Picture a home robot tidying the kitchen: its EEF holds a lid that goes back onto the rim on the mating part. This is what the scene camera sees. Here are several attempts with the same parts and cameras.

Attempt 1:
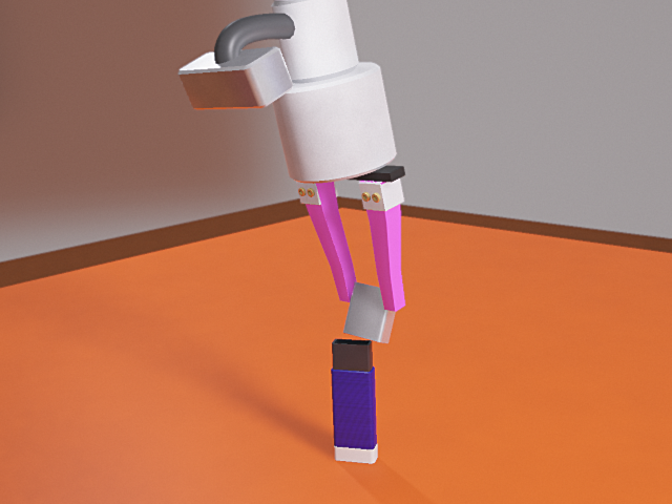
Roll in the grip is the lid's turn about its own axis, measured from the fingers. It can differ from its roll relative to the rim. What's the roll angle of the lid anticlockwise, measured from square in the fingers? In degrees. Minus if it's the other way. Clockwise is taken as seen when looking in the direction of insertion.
11
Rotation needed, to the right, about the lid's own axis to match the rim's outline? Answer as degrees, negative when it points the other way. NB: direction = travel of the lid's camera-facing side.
20
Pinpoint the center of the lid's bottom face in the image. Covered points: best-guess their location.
(365, 338)
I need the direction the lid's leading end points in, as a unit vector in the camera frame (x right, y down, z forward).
[-0.23, 0.97, -0.03]

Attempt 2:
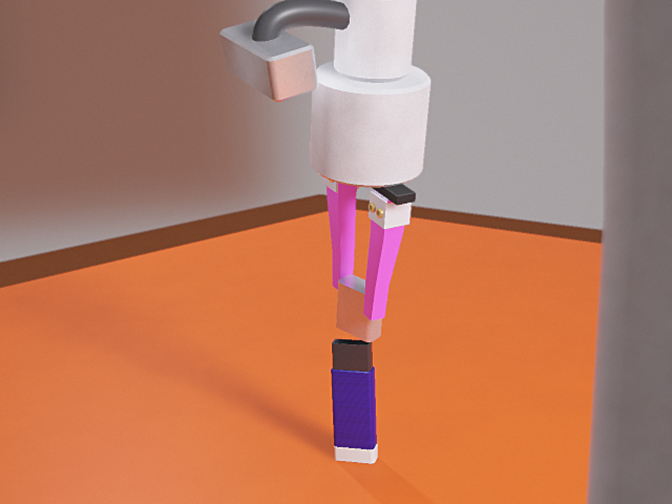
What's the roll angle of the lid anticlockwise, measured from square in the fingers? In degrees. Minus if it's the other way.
21
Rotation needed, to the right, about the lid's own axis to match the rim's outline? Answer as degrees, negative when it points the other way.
25
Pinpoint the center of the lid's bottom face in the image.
(358, 330)
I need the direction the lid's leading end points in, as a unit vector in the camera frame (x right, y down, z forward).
[-0.04, 0.89, 0.46]

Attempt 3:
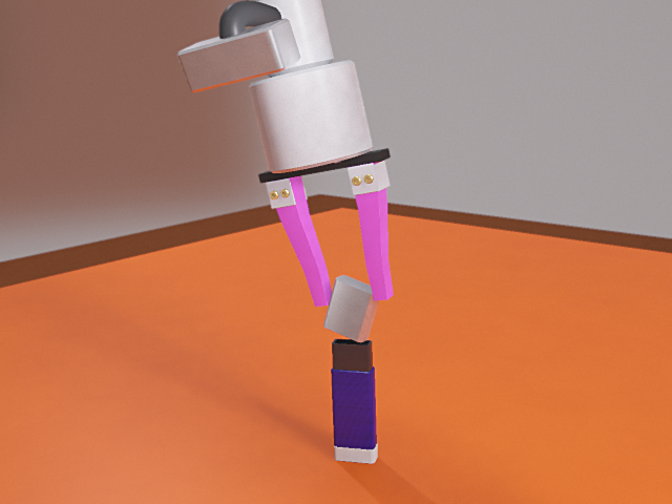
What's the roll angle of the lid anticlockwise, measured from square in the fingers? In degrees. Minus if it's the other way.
1
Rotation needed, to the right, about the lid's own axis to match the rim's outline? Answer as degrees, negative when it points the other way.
11
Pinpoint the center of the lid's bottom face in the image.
(345, 332)
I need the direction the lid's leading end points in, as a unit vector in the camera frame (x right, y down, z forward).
[-0.24, 0.92, 0.31]

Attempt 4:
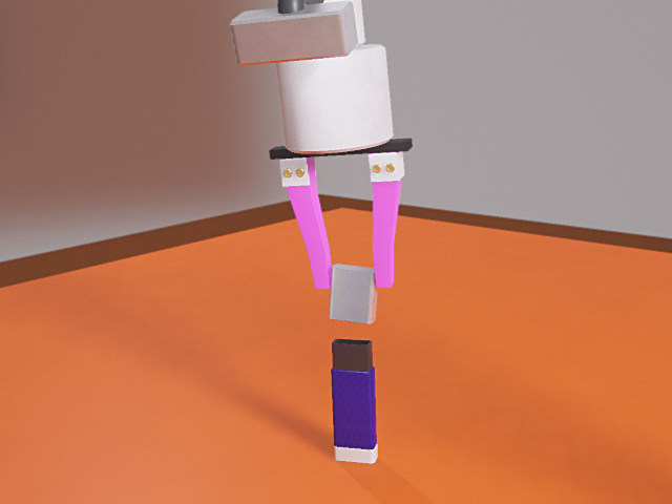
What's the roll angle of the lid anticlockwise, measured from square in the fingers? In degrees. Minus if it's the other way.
1
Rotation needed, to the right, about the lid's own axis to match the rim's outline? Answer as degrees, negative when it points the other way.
0
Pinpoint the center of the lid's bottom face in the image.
(351, 319)
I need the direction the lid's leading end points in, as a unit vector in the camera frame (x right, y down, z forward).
[-0.07, 0.98, 0.17]

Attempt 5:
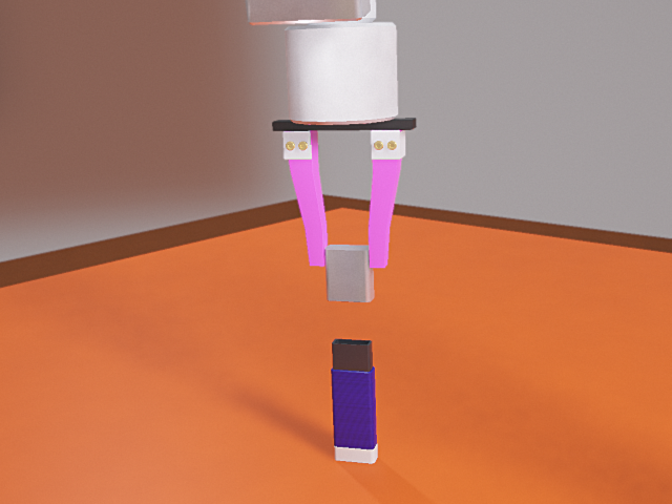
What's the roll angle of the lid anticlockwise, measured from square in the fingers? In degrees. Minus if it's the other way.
0
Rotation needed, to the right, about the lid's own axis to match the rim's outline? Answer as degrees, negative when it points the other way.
0
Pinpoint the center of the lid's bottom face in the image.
(350, 298)
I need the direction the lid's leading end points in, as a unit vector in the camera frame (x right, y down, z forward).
[0.04, 0.97, 0.23]

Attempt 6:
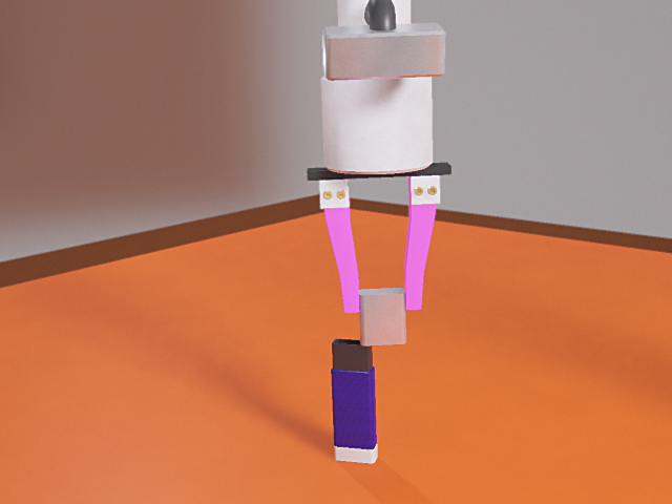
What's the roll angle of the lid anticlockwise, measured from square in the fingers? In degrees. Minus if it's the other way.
1
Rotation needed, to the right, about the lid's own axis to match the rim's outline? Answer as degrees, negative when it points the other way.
-17
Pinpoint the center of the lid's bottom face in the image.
(382, 341)
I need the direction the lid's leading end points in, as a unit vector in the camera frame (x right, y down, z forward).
[0.04, 0.97, 0.23]

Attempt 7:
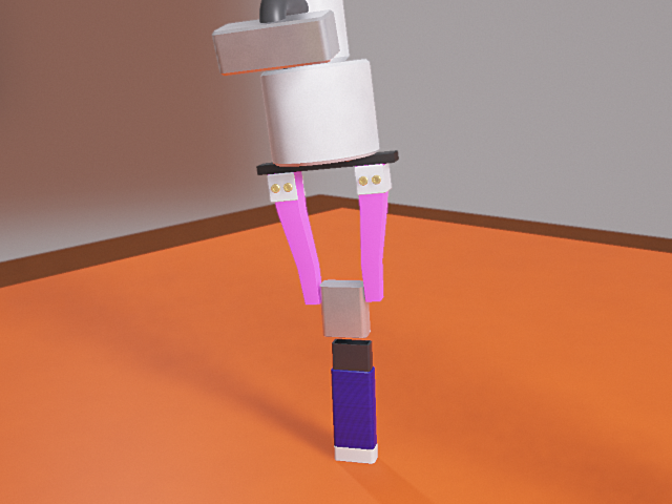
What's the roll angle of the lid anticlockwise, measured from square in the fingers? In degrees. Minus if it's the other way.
0
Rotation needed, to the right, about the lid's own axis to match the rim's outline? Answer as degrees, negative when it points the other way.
0
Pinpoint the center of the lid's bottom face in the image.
(346, 333)
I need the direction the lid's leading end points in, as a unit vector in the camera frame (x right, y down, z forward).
[0.06, 0.96, 0.27]

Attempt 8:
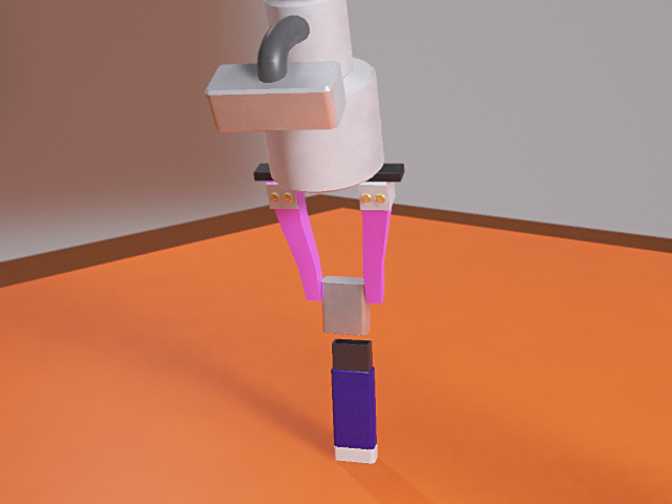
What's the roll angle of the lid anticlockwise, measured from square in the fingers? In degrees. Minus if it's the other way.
0
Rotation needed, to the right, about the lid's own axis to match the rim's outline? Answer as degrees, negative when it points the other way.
0
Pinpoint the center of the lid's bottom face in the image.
(346, 330)
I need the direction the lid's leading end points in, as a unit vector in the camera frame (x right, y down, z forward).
[0.02, 0.96, 0.26]
